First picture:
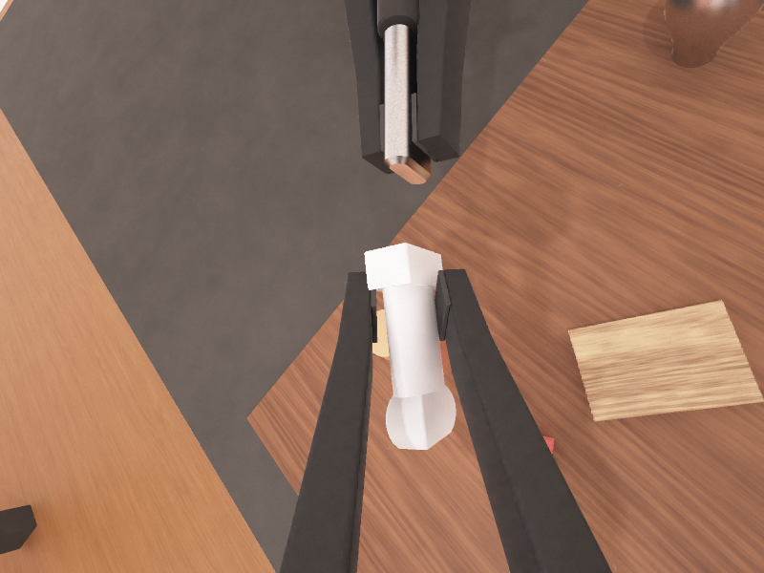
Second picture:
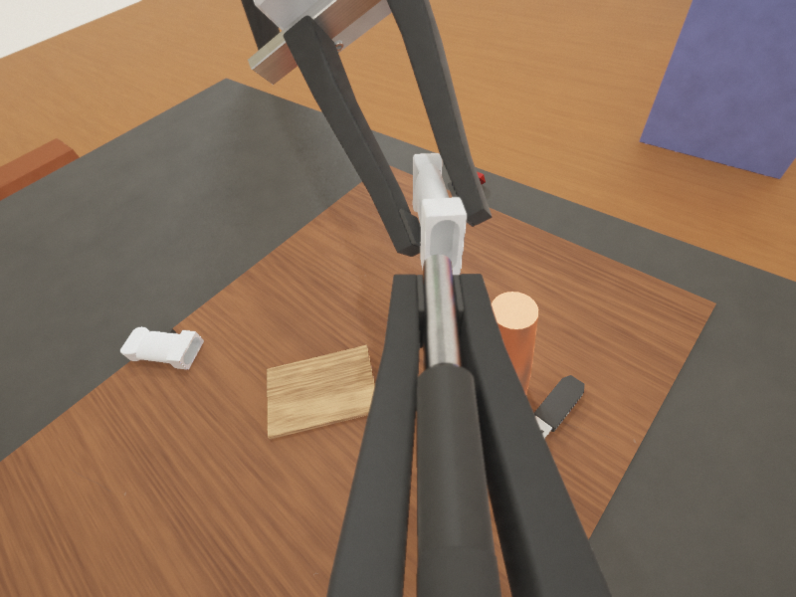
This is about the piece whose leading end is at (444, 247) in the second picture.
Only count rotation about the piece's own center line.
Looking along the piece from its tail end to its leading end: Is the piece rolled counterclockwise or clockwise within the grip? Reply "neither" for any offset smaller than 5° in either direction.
Counterclockwise
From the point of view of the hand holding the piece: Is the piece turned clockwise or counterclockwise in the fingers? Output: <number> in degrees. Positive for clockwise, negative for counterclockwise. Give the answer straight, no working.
-31
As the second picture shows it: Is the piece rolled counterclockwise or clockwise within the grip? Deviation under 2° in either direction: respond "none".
Clockwise
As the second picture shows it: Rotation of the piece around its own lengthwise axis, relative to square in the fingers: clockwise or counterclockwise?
Clockwise
